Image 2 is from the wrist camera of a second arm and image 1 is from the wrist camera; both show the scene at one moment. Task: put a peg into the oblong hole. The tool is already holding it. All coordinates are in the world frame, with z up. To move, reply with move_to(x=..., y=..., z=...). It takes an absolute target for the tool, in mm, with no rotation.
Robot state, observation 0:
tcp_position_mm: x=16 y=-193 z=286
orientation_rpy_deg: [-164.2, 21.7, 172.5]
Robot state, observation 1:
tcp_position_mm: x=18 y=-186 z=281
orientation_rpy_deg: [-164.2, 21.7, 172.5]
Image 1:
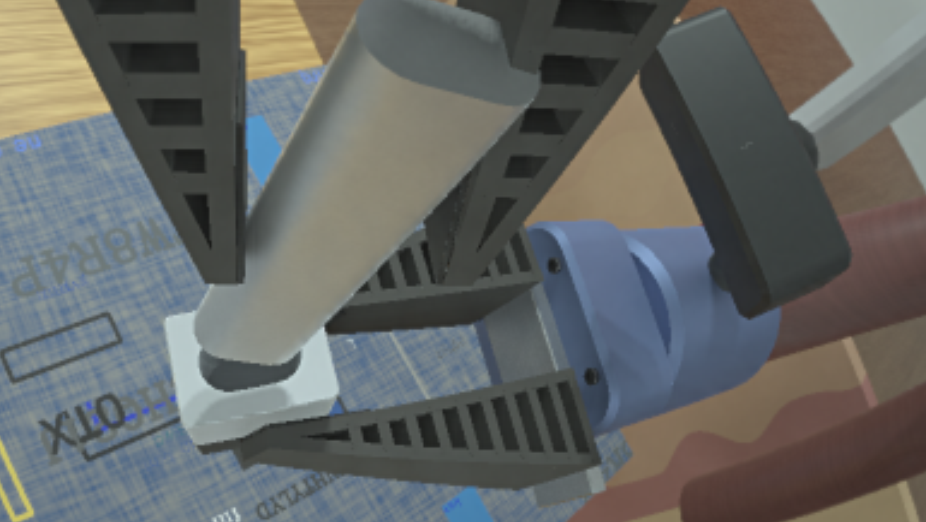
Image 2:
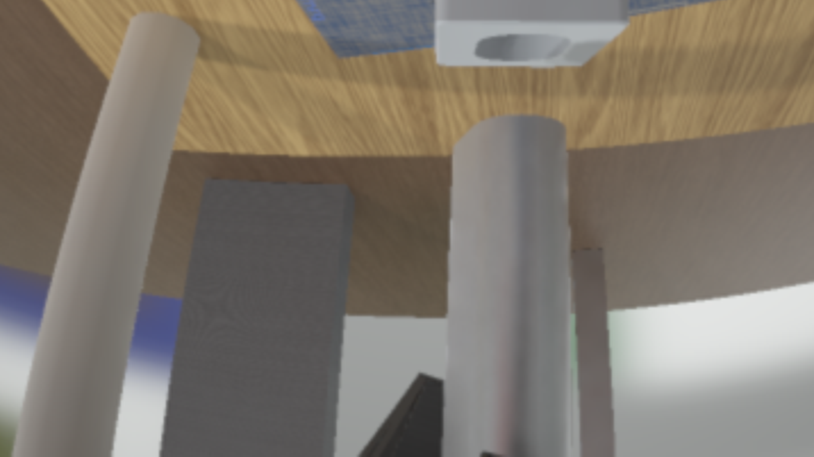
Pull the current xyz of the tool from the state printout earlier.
x=18 y=-186 z=281
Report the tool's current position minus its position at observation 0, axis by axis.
x=2 y=7 z=-5
